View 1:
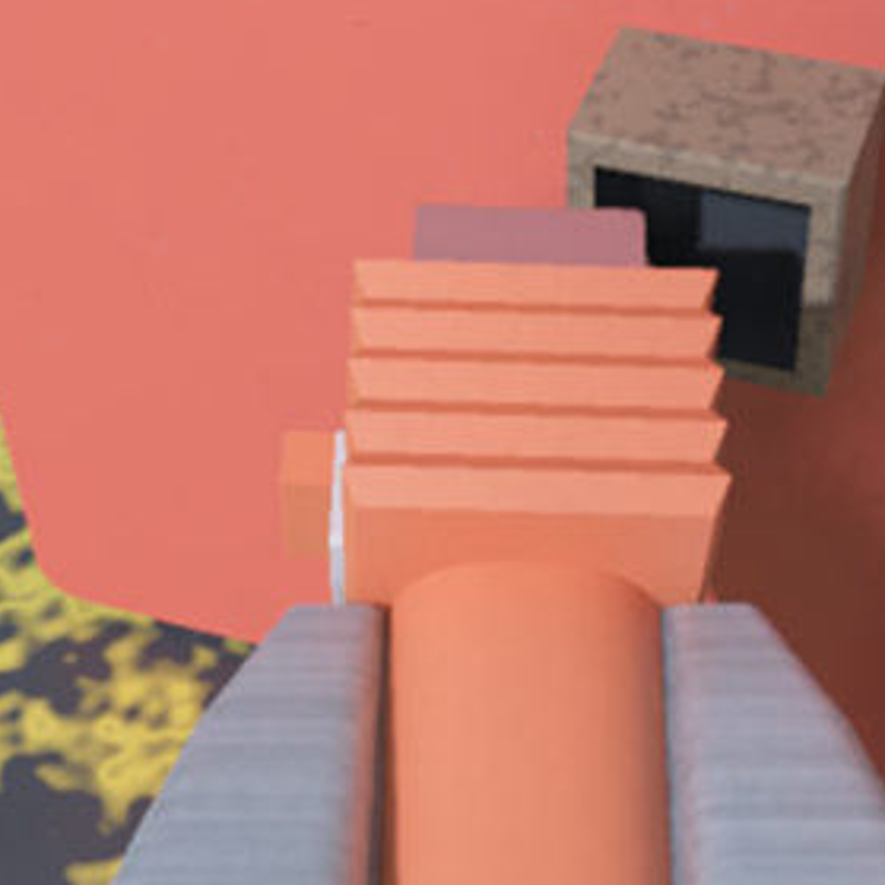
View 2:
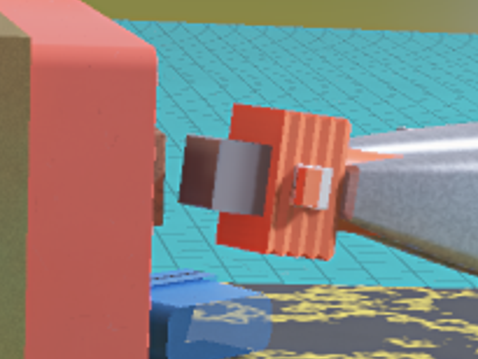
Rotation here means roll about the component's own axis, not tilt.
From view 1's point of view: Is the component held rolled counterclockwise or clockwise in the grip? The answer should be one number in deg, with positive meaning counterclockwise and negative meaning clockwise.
-2.7
